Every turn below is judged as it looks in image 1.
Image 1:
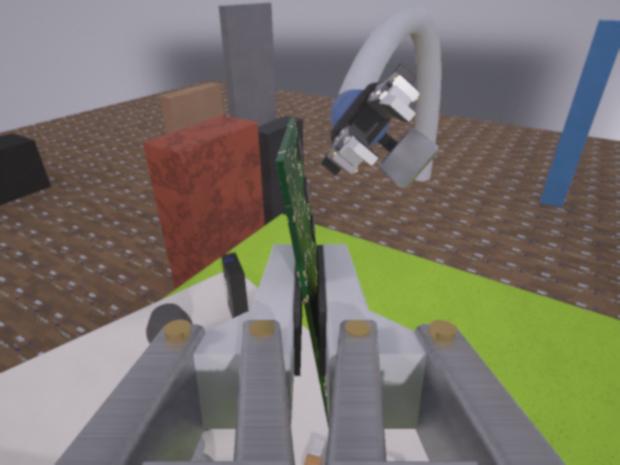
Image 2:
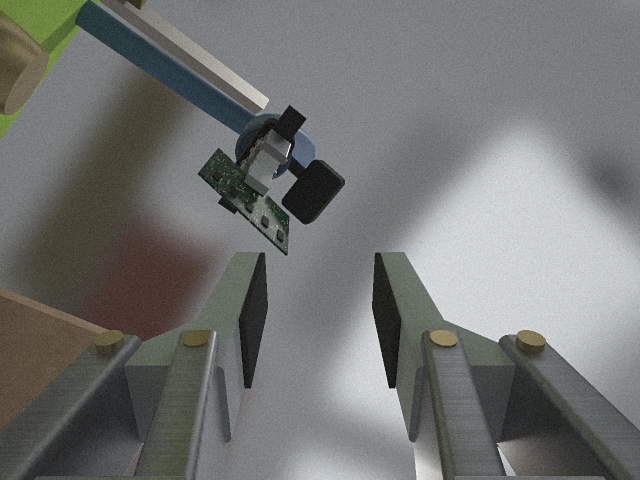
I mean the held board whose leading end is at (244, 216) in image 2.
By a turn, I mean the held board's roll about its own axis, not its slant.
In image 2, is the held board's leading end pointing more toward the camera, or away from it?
Toward
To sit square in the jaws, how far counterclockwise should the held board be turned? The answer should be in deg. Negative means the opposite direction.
-9.2
